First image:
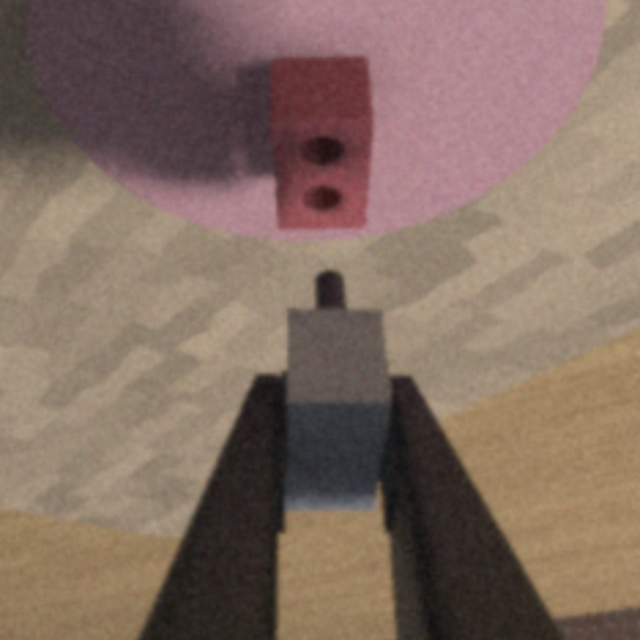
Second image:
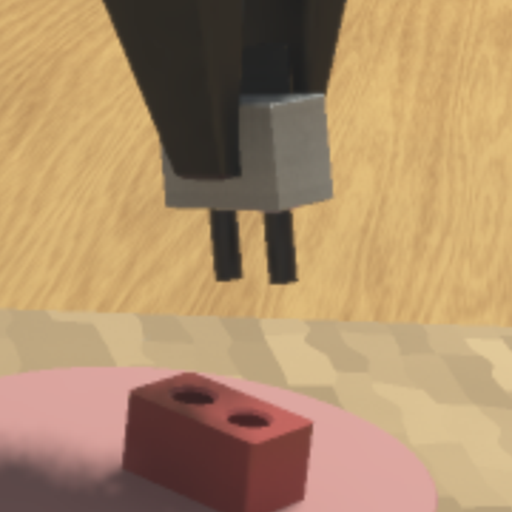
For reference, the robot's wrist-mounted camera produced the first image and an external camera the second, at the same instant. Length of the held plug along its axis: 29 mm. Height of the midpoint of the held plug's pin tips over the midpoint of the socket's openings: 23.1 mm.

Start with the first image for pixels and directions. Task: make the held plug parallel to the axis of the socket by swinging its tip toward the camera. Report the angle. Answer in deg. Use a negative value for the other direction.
+14
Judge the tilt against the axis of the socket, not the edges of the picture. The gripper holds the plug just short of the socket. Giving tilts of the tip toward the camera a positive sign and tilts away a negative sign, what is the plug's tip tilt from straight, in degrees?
-14°
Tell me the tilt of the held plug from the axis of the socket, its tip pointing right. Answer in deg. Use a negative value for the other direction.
0
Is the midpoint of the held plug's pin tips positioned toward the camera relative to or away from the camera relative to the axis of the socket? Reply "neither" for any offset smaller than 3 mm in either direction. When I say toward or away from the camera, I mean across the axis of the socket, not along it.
Away
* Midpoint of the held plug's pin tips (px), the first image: (327, 309)
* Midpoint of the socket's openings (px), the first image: (322, 178)
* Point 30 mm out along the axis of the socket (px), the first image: (328, 333)
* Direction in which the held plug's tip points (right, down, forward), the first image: [-0.01, -0.73, 0.69]
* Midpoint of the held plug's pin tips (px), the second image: (255, 280)
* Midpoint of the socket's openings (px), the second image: (220, 406)
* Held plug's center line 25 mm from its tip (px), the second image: (242, 127)
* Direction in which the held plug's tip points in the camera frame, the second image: [0.09, 0.99, 0.06]
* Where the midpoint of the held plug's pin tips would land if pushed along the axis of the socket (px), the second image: (240, 414)
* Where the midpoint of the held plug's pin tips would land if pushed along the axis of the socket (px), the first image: (322, 195)
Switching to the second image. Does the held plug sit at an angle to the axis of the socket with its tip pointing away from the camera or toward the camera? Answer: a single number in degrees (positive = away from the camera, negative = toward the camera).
-9
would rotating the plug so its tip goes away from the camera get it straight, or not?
yes
